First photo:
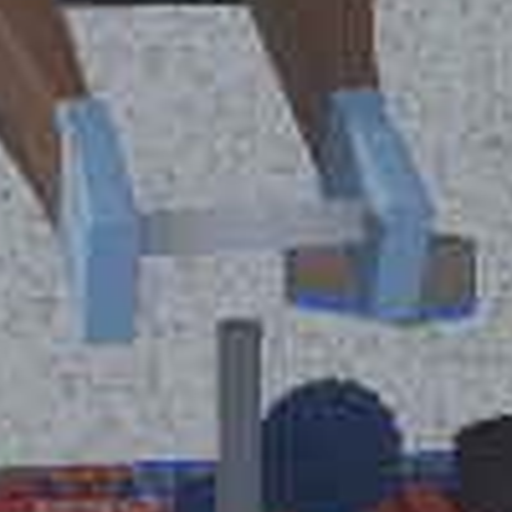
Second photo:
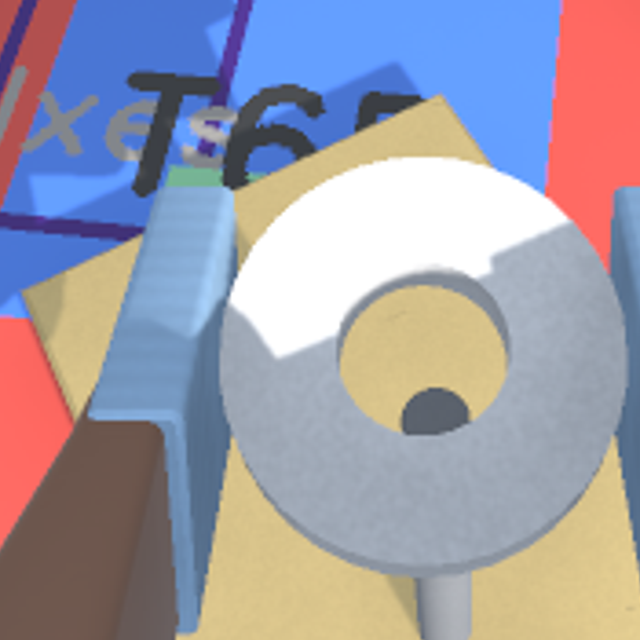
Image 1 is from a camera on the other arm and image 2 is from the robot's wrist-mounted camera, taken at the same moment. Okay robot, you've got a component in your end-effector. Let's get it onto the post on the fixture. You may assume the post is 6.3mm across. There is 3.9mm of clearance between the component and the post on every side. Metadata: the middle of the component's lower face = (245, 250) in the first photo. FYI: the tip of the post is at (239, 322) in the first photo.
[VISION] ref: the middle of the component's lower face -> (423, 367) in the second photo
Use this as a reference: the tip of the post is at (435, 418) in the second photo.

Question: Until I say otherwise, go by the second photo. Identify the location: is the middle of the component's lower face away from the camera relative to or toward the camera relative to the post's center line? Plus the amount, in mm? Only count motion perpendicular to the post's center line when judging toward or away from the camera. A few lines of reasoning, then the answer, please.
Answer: The second photo: leading end at (423, 367), post at (435, 418)
The first photo: leading end at (245, 250), post at (239, 322)
Let g be the gap along the axis, d the offset away from the second photo's camera, and s the offset to the right in the second photo
s ≈ -0.8 mm
In the second photo it looks 4.1 mm out along the axis: 0.41 g + 0.91 d + 0.01 s = 4.1
In the first photo it looks 9.8 mm out along the axis: 0.98 g - 0.19 d - 0.06 s = 9.8
Solving: g = 10.0 mm, d = 0.0 mm
Answer: 0.0 mm
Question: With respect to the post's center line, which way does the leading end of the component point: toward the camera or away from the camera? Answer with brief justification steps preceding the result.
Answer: Leading end at (423, 367)
10 mm back along its center line: (423, 331)
If it were straight, that would be at (420, 309)
The difference has a component of 20.8 px toward the camera
At about 11.65 px/mm, that's 20.8 / 11.65 = 1.8 mm
Its top leans asin(1.8 / 10) = 10° that way, so its leading end points away from the camera
Answer: Away
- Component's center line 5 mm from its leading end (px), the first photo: (243, 214)
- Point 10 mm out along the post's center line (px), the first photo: (239, 250)
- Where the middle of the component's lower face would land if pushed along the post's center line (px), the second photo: (426, 418)
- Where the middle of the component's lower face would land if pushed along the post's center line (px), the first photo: (245, 322)
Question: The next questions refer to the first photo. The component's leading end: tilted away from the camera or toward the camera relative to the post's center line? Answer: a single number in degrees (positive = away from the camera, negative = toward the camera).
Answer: -10
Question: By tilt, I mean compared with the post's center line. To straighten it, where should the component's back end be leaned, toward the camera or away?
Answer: It should be leaned toward the camera.
